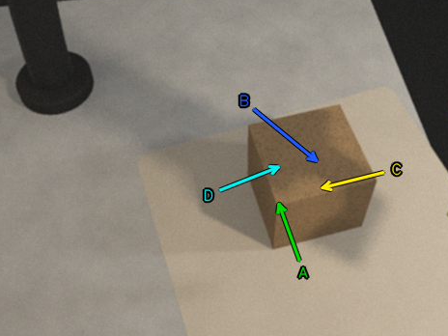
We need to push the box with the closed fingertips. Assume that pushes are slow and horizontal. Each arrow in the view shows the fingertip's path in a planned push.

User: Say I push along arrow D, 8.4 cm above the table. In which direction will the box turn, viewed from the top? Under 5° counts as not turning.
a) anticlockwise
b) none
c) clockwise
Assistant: b
